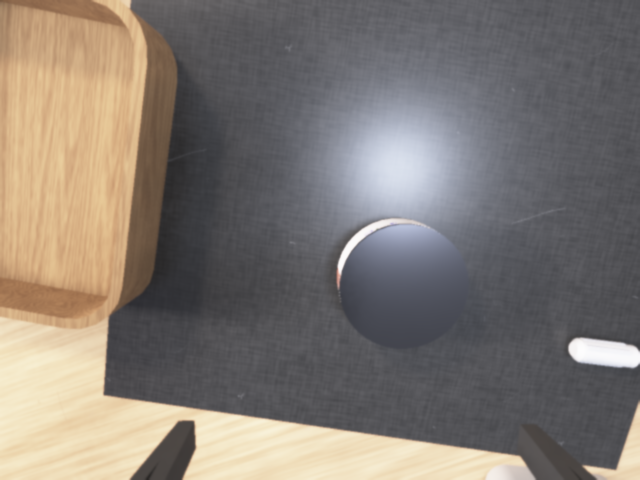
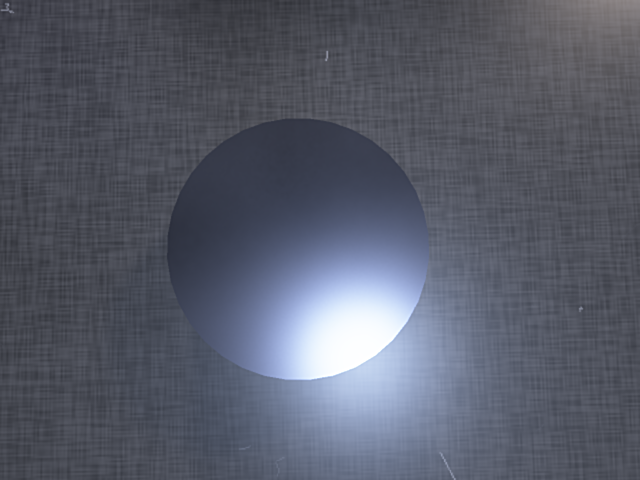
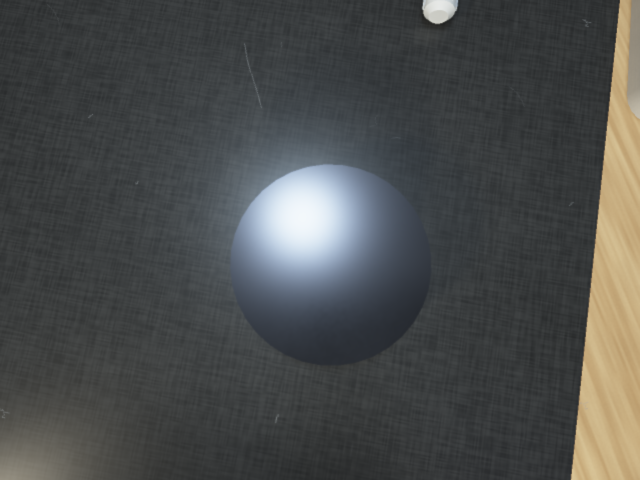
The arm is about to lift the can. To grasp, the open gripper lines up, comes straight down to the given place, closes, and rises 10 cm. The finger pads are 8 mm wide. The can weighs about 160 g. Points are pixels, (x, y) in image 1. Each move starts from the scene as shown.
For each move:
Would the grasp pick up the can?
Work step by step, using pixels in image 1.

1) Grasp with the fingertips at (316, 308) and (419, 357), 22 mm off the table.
Way in: clear.
The fingers overlap it by 13 mm from their tips.
They meet a corner or a slope.
That's too steep for friction to hold.
Answer: No

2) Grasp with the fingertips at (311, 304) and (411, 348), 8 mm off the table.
Way in: clear.
The fingers overlap it by 27 mm from their tips.
They only catch its edge, so the first finger pushes it aside.
Answer: No
